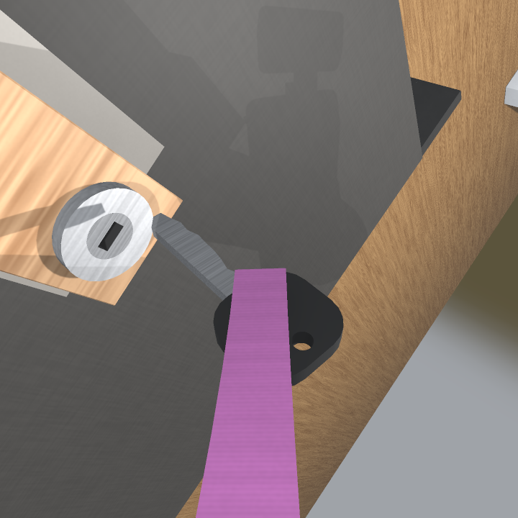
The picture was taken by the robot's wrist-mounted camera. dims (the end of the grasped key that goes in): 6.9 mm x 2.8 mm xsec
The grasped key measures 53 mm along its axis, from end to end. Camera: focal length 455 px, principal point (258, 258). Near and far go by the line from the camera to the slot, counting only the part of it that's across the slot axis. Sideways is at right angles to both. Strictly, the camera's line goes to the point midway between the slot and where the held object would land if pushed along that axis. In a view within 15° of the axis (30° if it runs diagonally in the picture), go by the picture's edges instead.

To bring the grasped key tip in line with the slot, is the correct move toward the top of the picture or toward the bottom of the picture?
Down
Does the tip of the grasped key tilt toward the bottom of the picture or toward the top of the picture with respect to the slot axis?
Up
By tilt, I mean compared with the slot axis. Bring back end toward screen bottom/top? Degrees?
Toward screen top, 6°
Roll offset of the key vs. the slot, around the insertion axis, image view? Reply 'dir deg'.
cw 34
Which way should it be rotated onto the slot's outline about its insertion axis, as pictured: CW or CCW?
CCW
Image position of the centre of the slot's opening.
(110, 236)
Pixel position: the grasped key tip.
(158, 219)
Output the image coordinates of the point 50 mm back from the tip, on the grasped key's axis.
(308, 352)
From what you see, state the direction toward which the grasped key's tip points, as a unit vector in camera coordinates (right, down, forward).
[-0.66, -0.53, 0.53]
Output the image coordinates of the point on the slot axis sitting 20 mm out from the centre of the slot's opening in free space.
(158, 273)
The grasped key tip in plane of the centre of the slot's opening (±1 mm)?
No
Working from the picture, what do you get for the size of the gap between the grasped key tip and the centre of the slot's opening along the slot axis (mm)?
11 mm
